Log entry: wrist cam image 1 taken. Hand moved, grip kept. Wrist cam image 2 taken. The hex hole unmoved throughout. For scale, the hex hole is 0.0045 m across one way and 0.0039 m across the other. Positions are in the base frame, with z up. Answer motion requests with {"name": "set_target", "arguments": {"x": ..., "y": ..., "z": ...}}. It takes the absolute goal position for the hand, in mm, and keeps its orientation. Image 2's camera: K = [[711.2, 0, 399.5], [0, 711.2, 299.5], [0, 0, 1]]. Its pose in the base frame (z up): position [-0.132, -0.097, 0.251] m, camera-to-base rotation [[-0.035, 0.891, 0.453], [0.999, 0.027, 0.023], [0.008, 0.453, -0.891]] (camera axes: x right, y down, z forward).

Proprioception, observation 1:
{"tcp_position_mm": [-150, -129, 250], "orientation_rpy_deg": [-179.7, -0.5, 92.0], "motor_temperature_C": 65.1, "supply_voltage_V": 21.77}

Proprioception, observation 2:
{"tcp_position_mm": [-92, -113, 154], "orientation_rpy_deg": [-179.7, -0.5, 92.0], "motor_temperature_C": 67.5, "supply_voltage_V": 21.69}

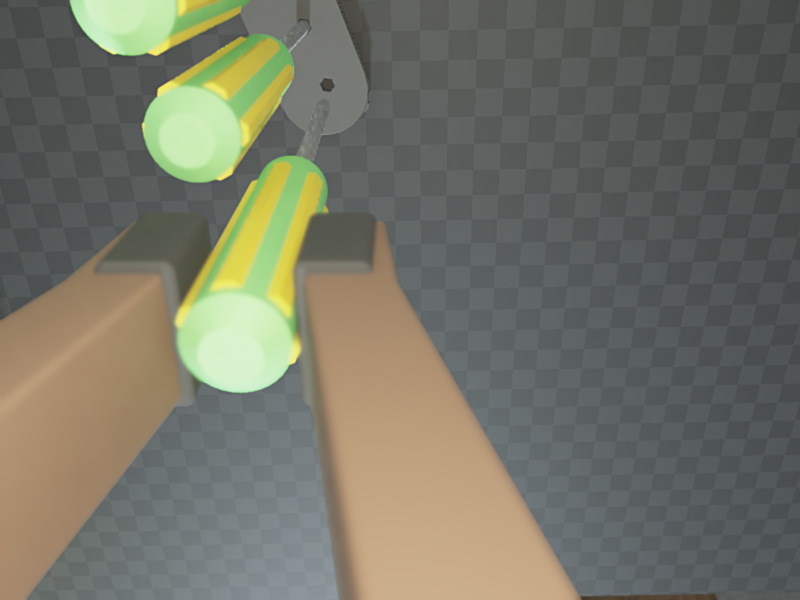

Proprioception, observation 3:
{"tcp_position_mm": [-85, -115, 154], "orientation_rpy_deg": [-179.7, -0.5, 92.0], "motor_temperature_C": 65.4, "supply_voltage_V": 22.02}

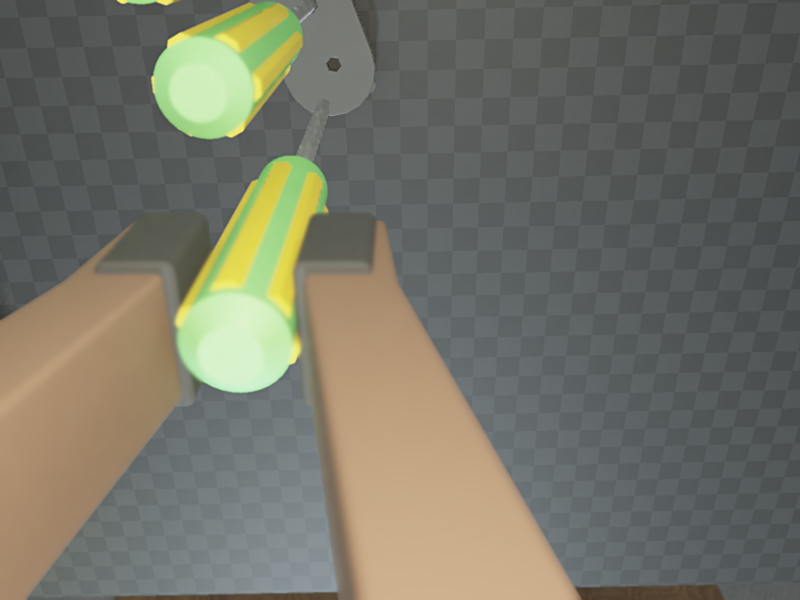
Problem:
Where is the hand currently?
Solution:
[-85, -115, 154]
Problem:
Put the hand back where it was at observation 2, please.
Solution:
{"name": "set_target", "arguments": {"x": -92, "y": -113, "z": 154}}
